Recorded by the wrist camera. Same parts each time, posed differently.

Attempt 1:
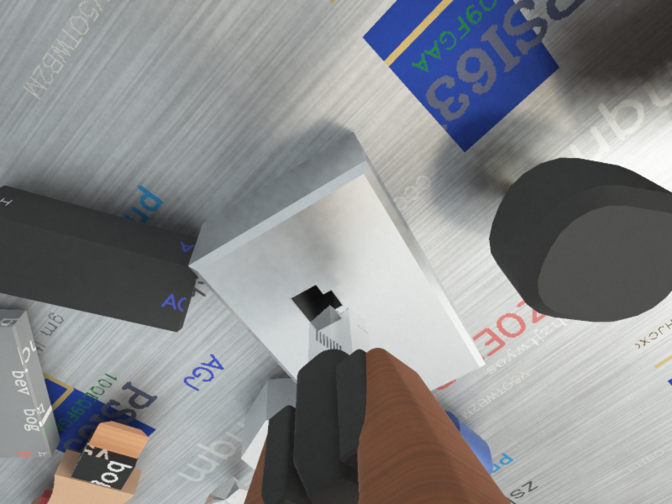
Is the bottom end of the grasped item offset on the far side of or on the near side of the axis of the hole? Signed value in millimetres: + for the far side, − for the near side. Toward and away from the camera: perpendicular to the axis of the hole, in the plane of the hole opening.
-3

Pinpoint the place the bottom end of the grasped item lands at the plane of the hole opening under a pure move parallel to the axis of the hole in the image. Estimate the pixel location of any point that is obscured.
(334, 297)

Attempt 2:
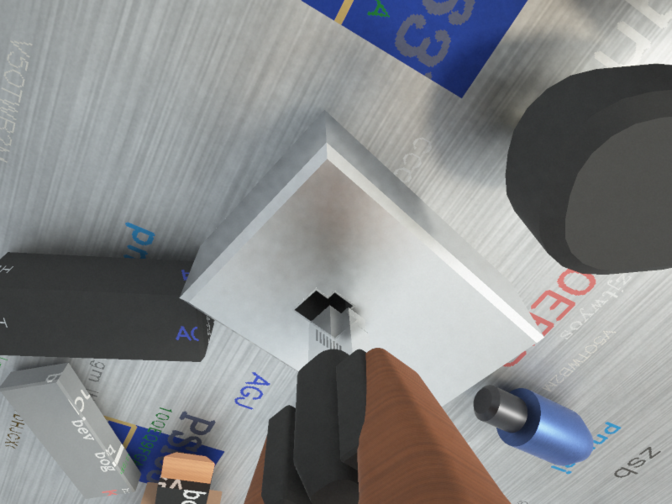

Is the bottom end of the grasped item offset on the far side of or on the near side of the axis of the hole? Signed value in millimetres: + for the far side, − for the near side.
3

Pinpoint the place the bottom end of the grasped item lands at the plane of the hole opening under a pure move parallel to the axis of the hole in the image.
(338, 324)

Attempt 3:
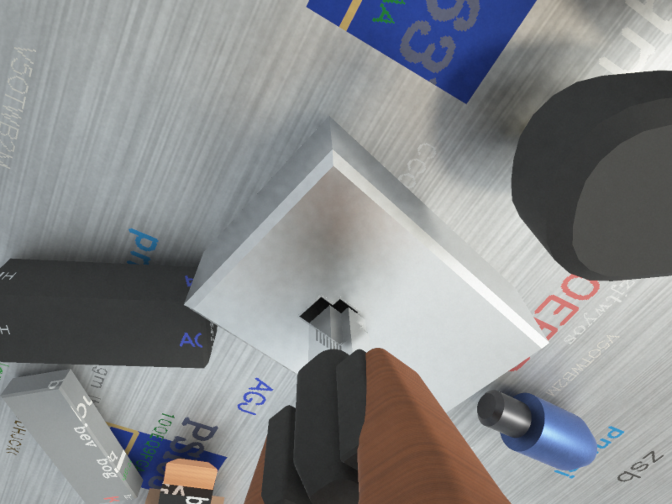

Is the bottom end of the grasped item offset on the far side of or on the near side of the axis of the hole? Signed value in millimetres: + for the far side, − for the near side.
2

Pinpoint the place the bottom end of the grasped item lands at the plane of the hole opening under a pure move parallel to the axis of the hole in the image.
(339, 327)

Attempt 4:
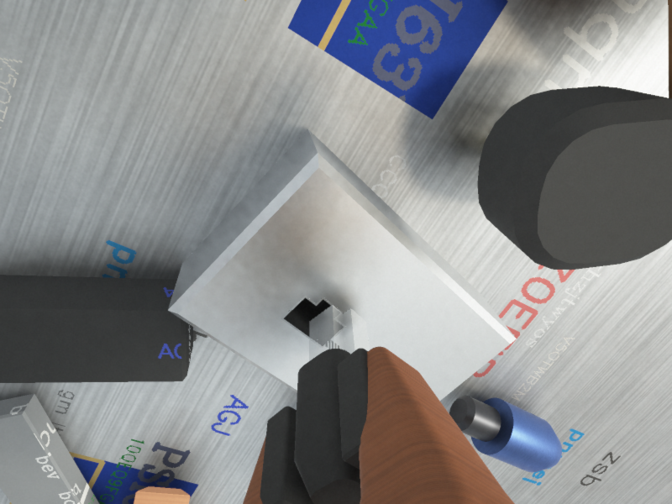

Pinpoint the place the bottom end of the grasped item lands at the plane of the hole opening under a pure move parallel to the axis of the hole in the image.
(336, 319)

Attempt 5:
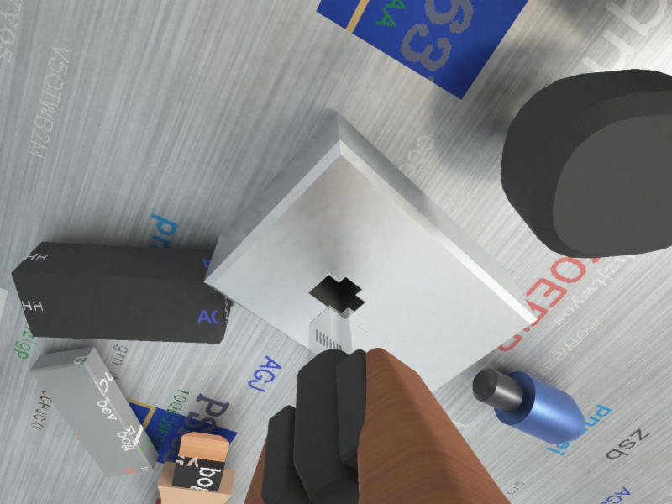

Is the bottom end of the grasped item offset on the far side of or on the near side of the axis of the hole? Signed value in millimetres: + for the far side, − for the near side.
0

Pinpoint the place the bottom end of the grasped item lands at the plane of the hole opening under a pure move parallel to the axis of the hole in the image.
(337, 297)

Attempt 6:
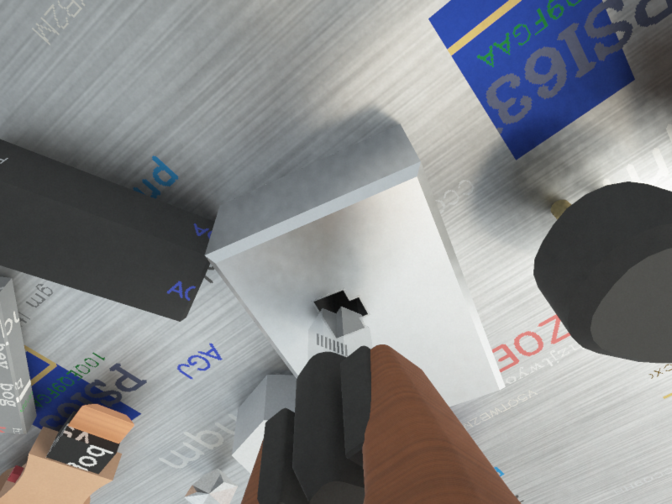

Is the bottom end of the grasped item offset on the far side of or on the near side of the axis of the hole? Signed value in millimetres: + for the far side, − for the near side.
2

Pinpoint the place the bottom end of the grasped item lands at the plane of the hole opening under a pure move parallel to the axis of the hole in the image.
(338, 320)

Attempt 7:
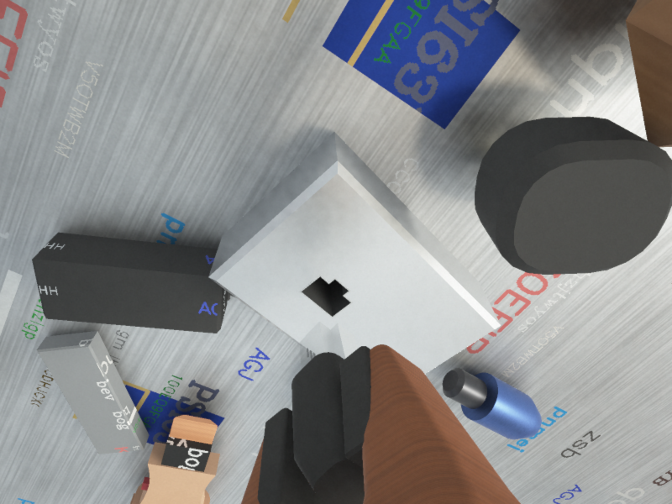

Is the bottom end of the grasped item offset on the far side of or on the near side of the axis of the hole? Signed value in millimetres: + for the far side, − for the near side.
-4

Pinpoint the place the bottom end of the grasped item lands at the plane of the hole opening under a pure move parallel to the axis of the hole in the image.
(326, 284)

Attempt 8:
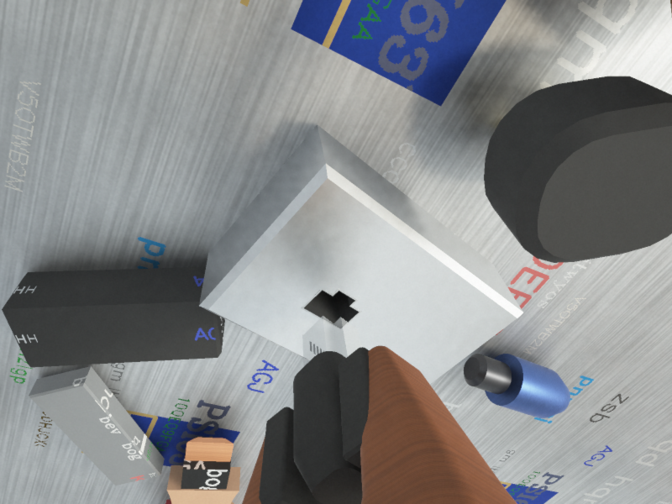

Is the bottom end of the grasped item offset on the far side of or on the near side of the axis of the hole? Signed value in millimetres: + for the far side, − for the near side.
-2

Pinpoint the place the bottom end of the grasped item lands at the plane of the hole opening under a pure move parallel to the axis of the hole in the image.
(327, 304)
